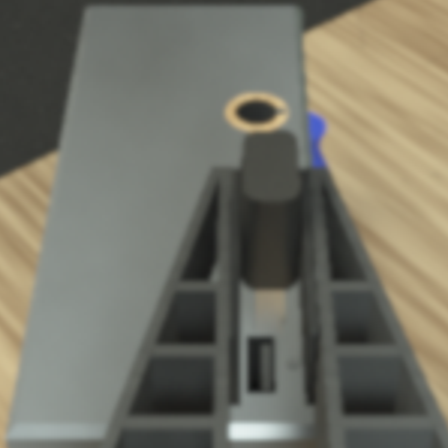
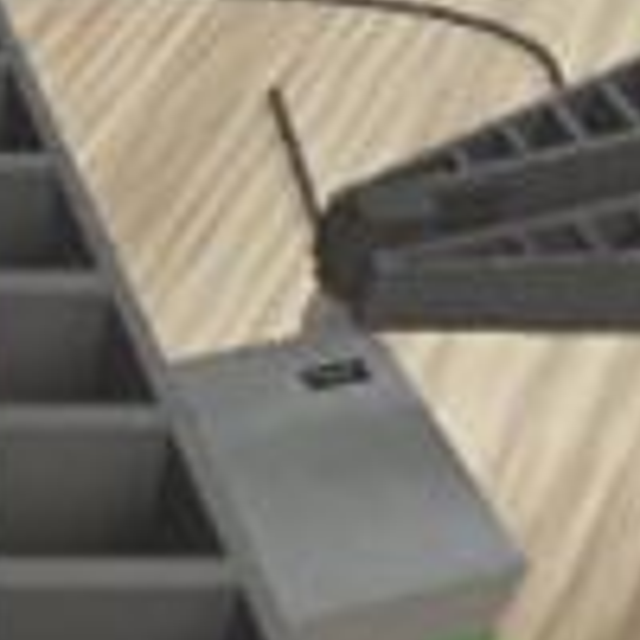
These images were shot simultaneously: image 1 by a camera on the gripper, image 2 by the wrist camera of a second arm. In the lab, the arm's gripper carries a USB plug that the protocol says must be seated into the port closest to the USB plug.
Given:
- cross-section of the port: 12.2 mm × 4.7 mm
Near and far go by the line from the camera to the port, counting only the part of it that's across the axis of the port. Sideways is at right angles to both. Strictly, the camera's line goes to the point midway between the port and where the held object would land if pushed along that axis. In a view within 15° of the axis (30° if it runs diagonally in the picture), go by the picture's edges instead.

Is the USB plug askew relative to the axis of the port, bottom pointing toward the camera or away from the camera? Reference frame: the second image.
toward
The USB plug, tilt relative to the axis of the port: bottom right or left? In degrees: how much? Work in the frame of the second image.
left, 5 deg
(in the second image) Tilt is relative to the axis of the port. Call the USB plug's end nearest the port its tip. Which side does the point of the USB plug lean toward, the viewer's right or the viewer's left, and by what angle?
The viewer's left, 5°
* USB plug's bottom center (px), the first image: [267, 302]
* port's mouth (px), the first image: [260, 364]
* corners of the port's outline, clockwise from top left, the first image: [246, 336], [274, 336], [276, 393], [246, 393]
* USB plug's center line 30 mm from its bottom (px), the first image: [270, 171]
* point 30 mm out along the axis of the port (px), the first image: [263, 228]
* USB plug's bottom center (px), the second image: [332, 331]
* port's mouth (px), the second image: [335, 375]
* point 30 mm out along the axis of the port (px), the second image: [377, 258]
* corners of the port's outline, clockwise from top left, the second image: [297, 371], [360, 358], [374, 379], [310, 393]
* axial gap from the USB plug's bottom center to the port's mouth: 11 mm
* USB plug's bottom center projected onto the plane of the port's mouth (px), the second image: [317, 374]
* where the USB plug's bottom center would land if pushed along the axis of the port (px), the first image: [266, 350]
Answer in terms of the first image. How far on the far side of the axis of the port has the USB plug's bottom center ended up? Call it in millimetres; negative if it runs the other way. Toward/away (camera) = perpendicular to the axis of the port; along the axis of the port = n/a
3
